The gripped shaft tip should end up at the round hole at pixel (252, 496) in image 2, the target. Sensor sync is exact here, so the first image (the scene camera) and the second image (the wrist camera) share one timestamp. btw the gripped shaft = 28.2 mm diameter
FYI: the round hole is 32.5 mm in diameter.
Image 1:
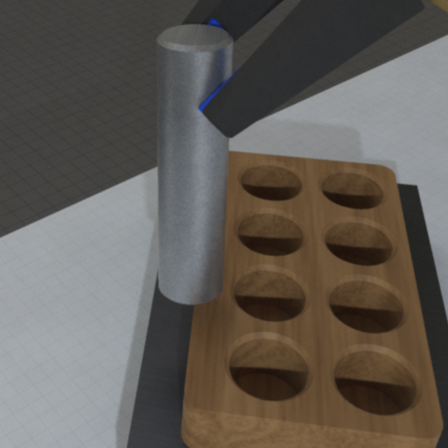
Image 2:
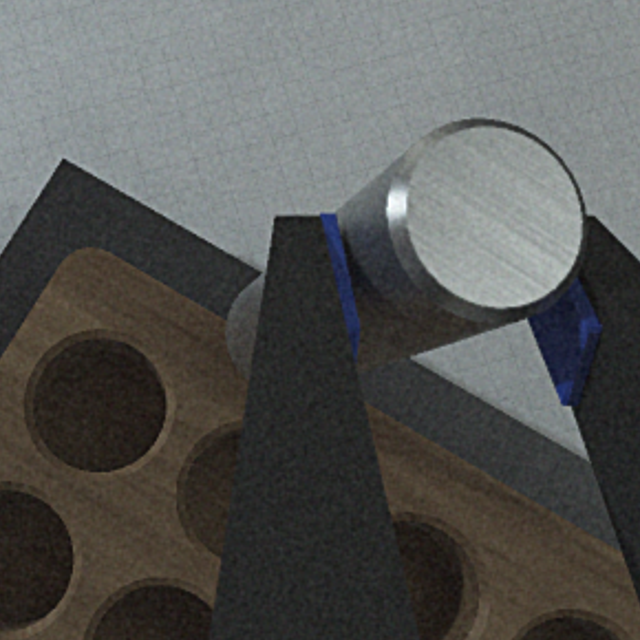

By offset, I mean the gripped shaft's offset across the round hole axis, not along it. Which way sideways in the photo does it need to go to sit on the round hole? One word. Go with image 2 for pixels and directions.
left
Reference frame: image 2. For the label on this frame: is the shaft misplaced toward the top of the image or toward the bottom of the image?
Top
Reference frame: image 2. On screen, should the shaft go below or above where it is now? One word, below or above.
below
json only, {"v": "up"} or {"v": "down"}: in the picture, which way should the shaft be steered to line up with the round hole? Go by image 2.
{"v": "down"}
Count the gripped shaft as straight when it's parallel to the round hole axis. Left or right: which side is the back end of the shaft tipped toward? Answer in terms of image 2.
Right
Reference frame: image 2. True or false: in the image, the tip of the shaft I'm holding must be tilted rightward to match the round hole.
True
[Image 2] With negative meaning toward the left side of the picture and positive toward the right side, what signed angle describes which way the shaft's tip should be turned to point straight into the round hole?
+8°
